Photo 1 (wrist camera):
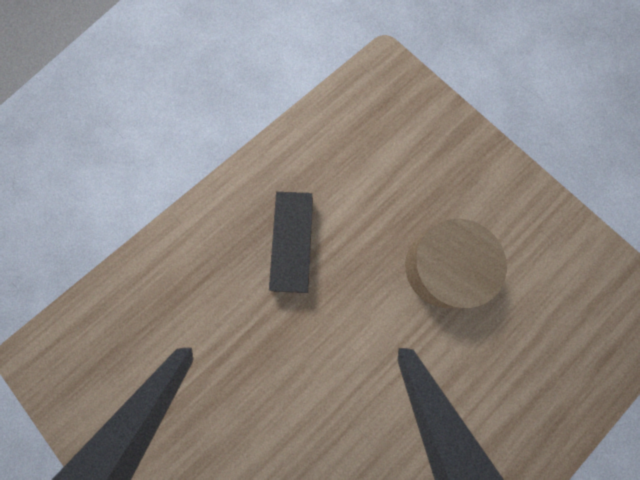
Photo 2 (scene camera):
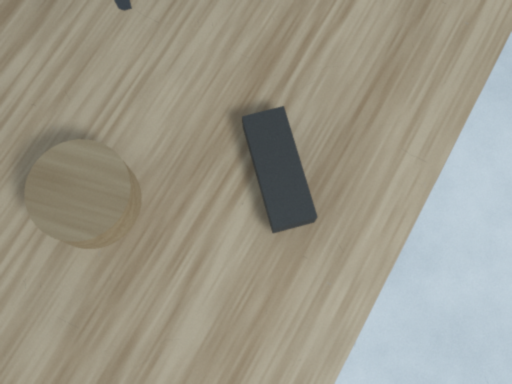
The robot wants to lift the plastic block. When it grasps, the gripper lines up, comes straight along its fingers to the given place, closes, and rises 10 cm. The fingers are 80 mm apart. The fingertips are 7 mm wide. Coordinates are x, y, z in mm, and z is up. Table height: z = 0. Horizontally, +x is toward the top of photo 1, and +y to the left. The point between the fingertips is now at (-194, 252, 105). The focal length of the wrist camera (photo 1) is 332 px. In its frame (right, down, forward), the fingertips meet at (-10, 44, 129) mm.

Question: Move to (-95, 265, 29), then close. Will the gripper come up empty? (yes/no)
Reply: yes

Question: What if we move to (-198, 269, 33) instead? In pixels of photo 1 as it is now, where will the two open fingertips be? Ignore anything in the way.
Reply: (209, 345) and (342, 345)

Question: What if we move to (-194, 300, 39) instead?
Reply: (152, 338) and (289, 339)

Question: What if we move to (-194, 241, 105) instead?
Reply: (220, 353) and (425, 353)

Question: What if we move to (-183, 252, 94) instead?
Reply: (203, 323) and (390, 323)

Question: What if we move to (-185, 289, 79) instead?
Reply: (136, 326) and (306, 326)

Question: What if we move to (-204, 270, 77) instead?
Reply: (173, 368) and (345, 369)

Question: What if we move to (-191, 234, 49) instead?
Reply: (262, 334) and (406, 334)

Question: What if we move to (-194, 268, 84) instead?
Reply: (173, 347) and (350, 347)
